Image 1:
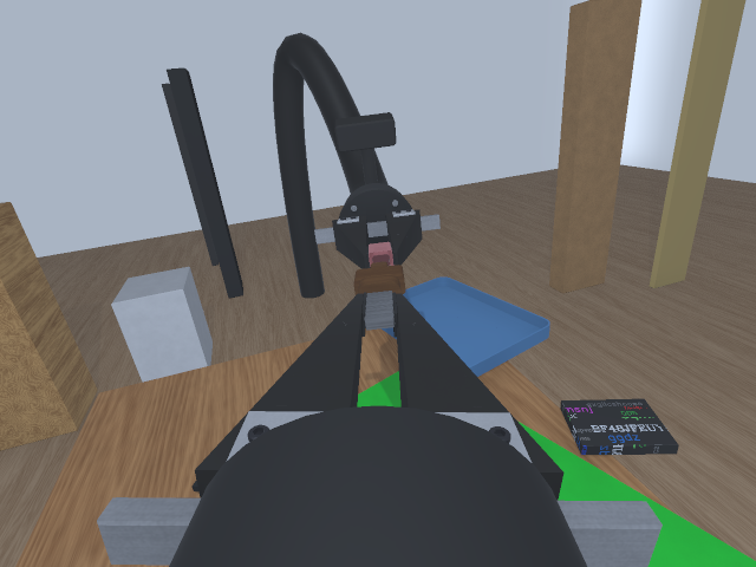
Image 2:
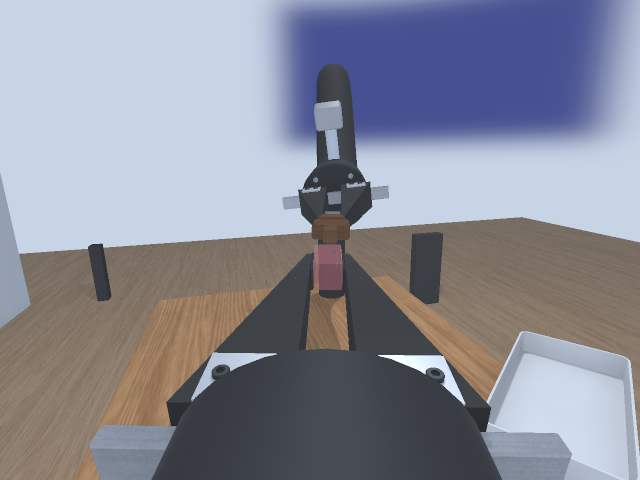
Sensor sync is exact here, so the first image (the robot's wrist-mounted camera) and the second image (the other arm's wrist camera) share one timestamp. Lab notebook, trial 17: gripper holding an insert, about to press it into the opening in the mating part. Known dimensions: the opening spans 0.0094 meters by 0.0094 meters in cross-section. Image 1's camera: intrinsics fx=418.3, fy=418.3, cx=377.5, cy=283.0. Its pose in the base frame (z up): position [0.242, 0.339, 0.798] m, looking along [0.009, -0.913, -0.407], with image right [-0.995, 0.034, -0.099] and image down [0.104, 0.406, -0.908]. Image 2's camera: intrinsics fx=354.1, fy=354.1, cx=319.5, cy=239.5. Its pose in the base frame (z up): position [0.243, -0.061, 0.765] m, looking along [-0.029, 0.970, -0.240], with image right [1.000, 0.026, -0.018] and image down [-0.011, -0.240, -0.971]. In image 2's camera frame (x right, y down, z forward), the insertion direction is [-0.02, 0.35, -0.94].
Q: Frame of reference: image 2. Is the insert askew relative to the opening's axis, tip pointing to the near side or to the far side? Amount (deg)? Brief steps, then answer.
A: Tip at (330, 236)
50 mm back along its center line: (332, 217)
If it were straight, that would be at (330, 212)
The difference has a component of 4.7 px to the far side
At about 1.34 px/mm, that's 4.7 / 1.34 = 3.5 mm
Its back end leans asin(3.5 / 50) = 4° that way, so its tip points to the near side
Answer: Near side, 4 degrees
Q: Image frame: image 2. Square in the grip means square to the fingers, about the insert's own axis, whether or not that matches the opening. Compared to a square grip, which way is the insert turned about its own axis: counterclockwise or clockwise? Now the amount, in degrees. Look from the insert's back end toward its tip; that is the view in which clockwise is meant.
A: Counterclockwise, 7 degrees
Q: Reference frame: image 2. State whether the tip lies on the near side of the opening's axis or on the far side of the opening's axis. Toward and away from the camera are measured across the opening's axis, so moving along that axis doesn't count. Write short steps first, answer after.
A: Image 2: tip at (330, 236), opening at (327, 256)
Image 1: tip at (379, 270), opening at (381, 263)
Let g be the gap along the axis, d the offset away from image 2's camera, and s the offset to the right in image 2
s ≈ 1.3 mm
In image 2 it looks 11.7 mm out along the axis: 0.4 g - 0.92 d + 0.01 s = 11.7
In image 1 it looks 3.3 mm out along the axis: 0.25 g + 0.97 d - 0.01 s = 3.3
Solving: g = 23.3 mm, d = -2.6 mm
Answer: Near side
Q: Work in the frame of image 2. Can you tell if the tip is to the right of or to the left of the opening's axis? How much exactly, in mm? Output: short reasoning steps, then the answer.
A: Tip at (330, 236), opening at (327, 256)
Gap along the axis ≈ 23.4 mm
Pushed straight in, it lands at (330, 251)
Its miss has a component of 2.5 px right
Scale that way ≈ 1.91 px/mm
Offset = 2.5 / 1.91 = 1.3 mm
Answer: Right, 1.3 mm
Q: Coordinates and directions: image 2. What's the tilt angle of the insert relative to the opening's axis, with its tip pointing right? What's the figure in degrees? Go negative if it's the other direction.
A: -2
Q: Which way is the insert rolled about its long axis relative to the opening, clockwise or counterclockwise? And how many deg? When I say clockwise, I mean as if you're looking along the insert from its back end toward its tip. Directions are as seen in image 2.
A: 0 degrees
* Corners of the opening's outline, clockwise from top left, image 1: (372, 256), (388, 254), (390, 270), (374, 272)
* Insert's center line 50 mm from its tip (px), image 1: (379, 311)
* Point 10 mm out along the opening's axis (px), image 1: (382, 267)
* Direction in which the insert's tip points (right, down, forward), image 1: [0.01, -0.37, 0.93]
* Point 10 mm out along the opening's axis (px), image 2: (328, 249)
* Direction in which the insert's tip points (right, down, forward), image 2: [-0.06, 0.29, -0.96]
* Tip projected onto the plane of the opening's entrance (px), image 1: (378, 259)
